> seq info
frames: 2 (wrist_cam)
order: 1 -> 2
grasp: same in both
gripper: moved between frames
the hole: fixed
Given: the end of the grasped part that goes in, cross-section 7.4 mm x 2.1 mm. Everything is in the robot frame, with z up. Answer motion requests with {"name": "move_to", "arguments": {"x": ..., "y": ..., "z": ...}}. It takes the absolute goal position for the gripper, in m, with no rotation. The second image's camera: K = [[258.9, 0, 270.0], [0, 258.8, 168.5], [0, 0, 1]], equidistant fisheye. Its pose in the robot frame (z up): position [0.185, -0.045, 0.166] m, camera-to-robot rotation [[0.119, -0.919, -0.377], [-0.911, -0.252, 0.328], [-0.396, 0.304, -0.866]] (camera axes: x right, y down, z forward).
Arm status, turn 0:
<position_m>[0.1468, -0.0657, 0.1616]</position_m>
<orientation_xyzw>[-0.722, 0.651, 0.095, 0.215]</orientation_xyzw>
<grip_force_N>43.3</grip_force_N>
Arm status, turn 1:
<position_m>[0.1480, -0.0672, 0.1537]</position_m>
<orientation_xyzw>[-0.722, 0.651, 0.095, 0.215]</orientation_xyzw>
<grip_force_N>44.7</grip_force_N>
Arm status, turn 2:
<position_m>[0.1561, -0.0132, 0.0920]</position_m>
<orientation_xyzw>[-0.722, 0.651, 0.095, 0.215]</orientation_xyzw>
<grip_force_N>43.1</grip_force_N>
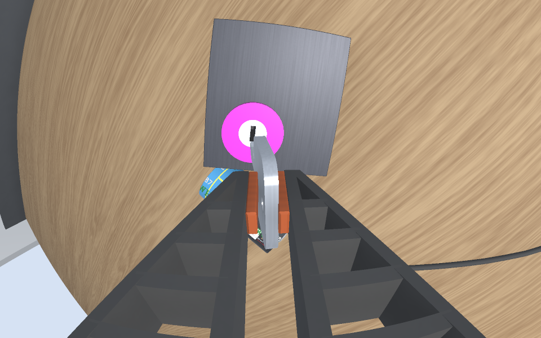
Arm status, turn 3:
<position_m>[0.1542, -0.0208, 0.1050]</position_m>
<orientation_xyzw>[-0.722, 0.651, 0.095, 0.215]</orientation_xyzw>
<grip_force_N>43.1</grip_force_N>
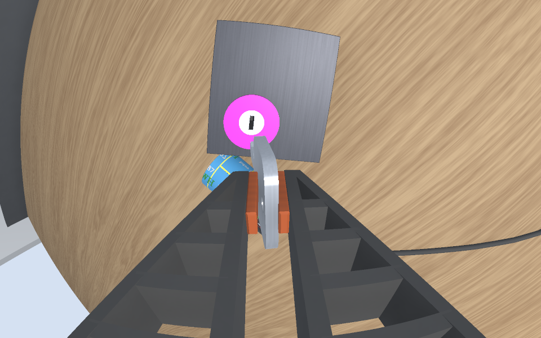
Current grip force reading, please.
43.1 N
